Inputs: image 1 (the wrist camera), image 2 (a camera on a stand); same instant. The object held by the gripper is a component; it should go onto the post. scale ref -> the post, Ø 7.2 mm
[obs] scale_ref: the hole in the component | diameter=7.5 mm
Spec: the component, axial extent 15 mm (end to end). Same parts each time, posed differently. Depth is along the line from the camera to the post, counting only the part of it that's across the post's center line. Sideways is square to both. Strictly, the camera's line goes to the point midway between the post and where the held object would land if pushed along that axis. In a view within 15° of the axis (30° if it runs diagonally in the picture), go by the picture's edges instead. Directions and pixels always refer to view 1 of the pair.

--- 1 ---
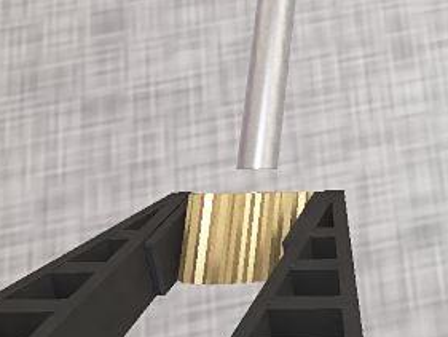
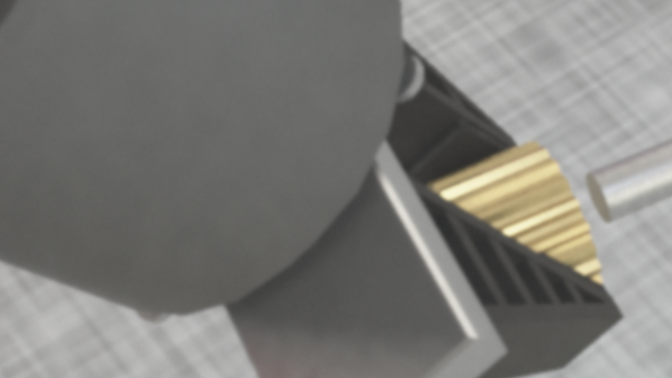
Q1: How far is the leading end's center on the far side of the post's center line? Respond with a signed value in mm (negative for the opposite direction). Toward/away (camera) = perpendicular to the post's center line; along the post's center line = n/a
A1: 4.1

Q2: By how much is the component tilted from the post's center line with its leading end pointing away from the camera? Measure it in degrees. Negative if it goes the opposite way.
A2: -1

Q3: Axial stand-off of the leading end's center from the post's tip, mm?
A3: 4.3 mm

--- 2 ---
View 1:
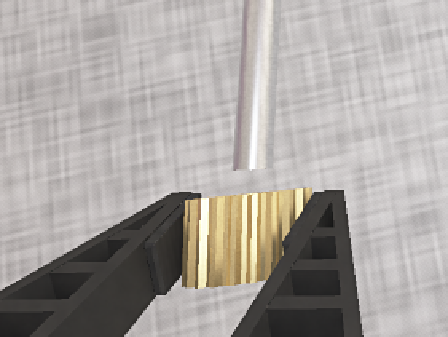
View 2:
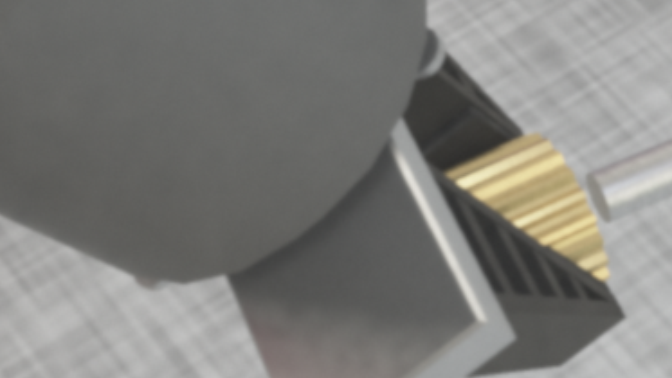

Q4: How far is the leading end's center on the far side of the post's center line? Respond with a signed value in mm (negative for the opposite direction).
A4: 0.0

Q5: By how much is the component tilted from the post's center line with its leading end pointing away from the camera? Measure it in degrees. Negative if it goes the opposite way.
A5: 1

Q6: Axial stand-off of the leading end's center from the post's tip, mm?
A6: 4.5 mm

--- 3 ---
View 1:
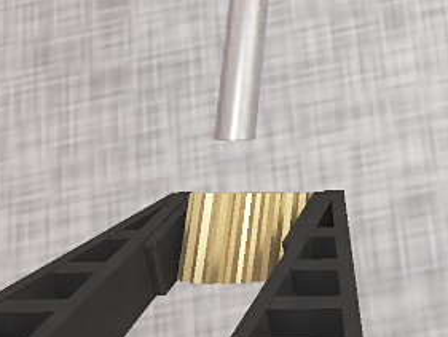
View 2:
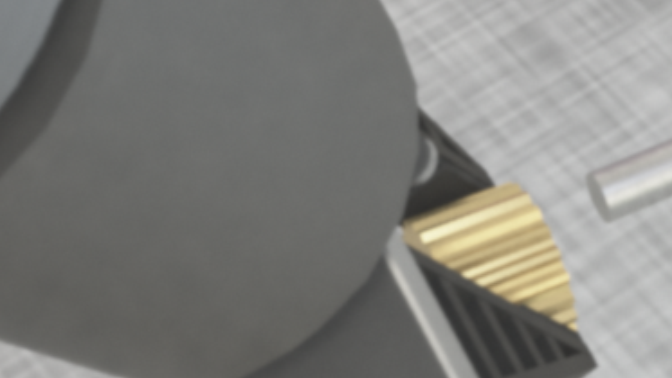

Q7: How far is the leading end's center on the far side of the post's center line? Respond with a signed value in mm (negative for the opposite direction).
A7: 3.0

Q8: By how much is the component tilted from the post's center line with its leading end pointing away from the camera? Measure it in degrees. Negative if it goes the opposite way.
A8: 2

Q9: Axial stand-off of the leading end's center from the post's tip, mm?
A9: 9.8 mm

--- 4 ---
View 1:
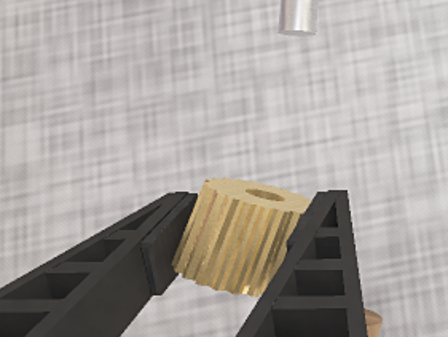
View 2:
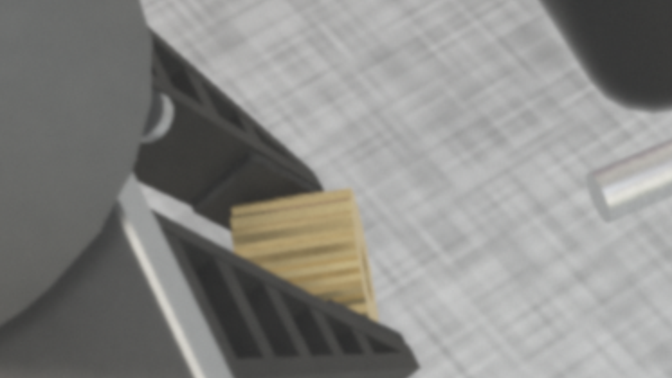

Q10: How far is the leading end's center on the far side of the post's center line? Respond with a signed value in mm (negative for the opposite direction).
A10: 2.7

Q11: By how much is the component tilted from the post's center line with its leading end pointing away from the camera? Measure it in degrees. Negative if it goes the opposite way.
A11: -8

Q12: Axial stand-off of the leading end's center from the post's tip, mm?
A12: 31.2 mm
